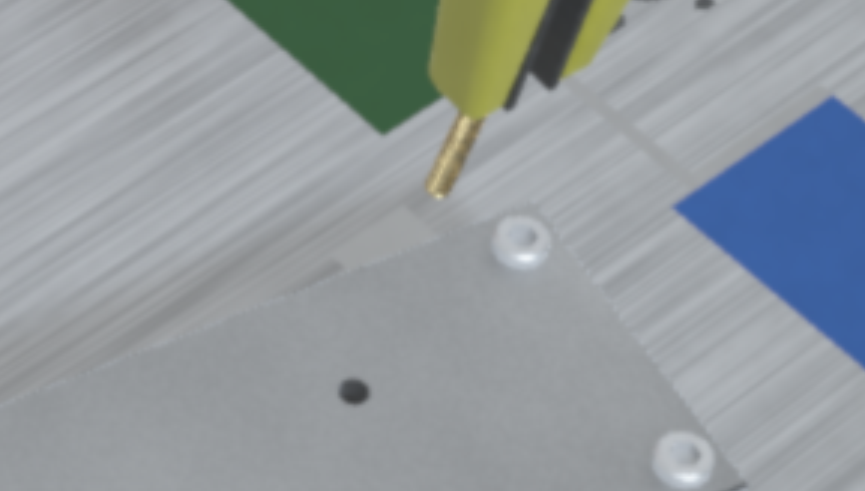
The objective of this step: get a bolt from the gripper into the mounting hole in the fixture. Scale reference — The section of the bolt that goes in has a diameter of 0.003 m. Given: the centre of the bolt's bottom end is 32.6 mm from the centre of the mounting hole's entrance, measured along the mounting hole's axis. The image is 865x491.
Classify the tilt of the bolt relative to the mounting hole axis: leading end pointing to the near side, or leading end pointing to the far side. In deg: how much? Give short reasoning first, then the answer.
If it were straight, the bolt would be seen about 41° from end-on
It's seen about 47° from end-on
Its rear end leans 47 - 41 = 6° to the far side, so its leading end points to the near side
So: near side, 6°
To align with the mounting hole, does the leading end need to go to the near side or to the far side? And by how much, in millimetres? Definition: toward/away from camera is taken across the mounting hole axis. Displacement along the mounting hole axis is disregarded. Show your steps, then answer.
Leading end at (437, 188), mounting hole at (353, 391)
Gap along the axis ≈ 32.6 mm
Pushed straight in, it lands at (390, 370)
Its miss has a component of 29.1 px to the far side
Scale that way ≈ 7.04 px/mm
Offset = 29.1 / 7.04 = 4.1 mm
So: near side, 4.1 mm
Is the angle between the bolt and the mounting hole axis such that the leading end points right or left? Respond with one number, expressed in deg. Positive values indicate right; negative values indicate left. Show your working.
Leading end at (437, 188)
10 mm back along its center line: (468, 123)
If it were straight, that would be at (453, 125)
The difference has a component of 14.1 px right
At about 9.89 px/mm, that's 14.1 / 9.89 = 1.4 mm
Its rear end leans asin(1.4 / 10) = 8° that way, so its leading end points left
So: -8
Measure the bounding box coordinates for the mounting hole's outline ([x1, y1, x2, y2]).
[337, 378, 370, 405]
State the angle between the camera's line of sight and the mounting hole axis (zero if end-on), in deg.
37°
